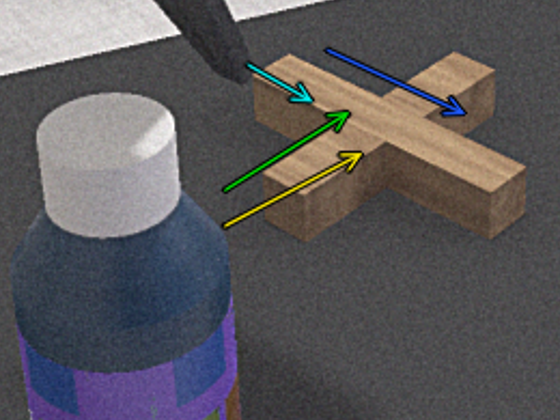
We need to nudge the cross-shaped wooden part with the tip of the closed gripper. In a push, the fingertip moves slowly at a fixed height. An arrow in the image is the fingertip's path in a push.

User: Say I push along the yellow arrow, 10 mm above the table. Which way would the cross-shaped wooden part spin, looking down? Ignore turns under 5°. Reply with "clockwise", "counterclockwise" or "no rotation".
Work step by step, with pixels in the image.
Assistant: The push goes from (224, 226) to (359, 154).
In the image, it goes mostly right.
The center of mass is at (384, 142). Projected to the push's height, it's at (383, 138).
The push's line passes through the center of mass.
Pushing right, through the center of mass, slides it with almost no turn.
Answer: no rotation
